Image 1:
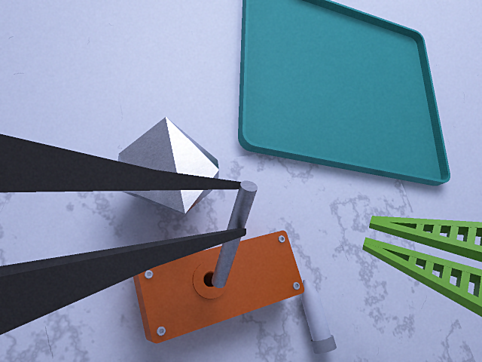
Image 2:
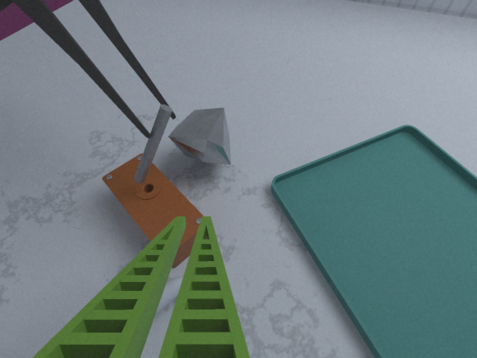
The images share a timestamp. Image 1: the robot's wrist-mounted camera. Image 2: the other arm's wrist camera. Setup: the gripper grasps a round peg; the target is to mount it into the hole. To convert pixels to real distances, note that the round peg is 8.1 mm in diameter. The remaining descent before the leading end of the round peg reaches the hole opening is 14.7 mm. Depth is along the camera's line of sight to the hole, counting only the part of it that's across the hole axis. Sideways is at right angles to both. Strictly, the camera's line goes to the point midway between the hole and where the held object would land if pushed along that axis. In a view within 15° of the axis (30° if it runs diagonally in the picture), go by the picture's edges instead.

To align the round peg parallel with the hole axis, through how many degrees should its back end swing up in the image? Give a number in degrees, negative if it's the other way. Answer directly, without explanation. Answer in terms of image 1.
-33.2

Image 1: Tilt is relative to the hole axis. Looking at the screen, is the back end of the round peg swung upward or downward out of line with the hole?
upward

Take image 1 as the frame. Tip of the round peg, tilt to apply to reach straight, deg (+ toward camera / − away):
-9.6°

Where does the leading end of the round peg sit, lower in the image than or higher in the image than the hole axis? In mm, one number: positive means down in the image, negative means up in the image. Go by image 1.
2.6

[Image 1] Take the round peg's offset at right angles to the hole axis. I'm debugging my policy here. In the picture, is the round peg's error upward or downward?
Downward
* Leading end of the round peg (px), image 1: [218, 282]
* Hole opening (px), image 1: [210, 279]
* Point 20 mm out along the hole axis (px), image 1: [220, 276]
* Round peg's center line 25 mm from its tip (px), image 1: [228, 250]
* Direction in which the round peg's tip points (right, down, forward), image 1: [-0.24, 0.81, 0.54]
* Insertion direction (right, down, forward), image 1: [-0.35, 0.33, 0.88]
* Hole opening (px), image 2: [148, 188]
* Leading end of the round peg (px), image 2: [139, 179]
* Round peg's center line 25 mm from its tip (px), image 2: [148, 155]
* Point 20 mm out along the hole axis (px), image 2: [140, 174]
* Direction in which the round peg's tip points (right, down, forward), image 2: [-0.47, 0.71, 0.52]
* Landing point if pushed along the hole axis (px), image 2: [145, 189]
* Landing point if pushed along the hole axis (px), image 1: [211, 284]

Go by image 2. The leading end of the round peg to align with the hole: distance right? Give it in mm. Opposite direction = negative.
2.7

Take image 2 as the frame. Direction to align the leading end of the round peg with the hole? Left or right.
Right
